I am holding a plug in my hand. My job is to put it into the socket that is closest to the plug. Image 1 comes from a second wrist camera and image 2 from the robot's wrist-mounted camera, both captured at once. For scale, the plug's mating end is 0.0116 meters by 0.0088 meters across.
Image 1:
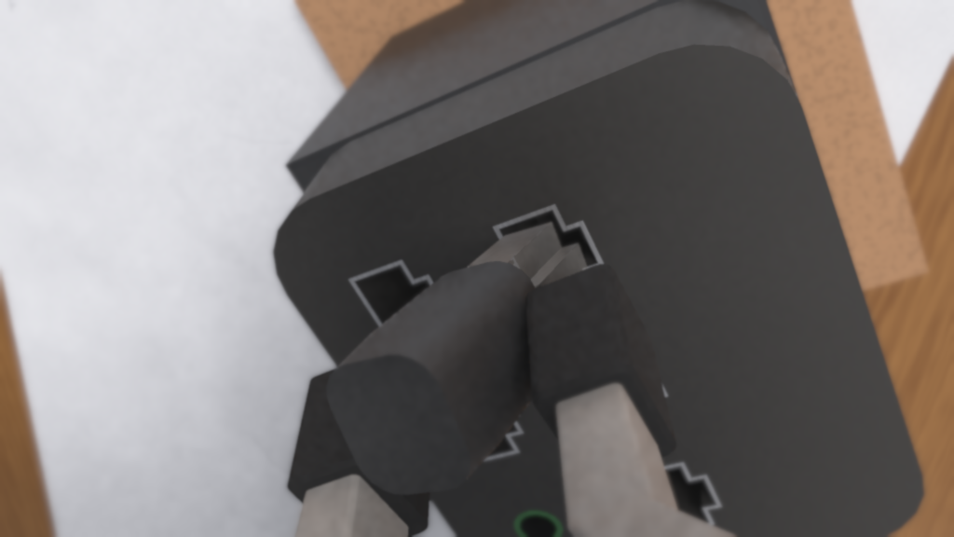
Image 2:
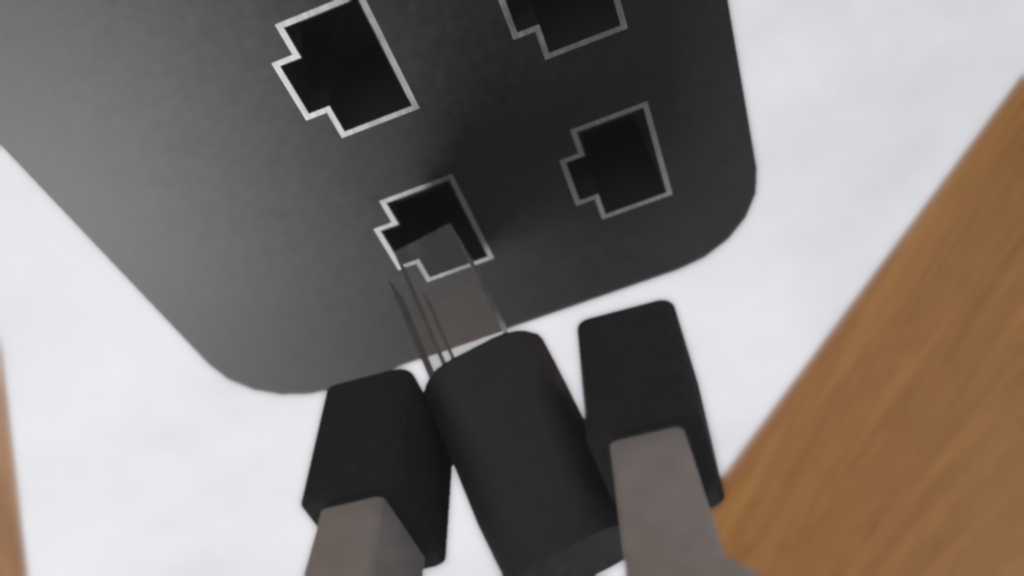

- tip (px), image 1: (545, 272)
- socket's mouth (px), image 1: (546, 259)
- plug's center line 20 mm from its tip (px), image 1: (475, 345)
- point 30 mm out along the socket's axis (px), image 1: (516, 423)
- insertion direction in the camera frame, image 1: [0.17, -0.53, 0.83]
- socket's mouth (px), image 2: (438, 230)
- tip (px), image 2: (439, 263)
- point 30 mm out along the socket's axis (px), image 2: (470, 447)
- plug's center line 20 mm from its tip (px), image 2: (509, 415)
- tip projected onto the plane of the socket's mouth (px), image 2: (435, 236)
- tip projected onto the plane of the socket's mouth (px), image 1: (549, 253)
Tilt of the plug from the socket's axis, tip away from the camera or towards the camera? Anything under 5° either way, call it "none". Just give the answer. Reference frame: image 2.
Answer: towards
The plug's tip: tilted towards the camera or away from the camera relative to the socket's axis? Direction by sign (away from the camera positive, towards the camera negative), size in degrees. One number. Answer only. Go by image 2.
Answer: -11.5
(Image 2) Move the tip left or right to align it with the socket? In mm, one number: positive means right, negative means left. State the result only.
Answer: 0.5
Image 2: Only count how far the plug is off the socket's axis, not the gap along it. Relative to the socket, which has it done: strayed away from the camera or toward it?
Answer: away
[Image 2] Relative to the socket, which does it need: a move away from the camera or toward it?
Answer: toward
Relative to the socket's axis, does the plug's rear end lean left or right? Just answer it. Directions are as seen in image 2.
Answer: right
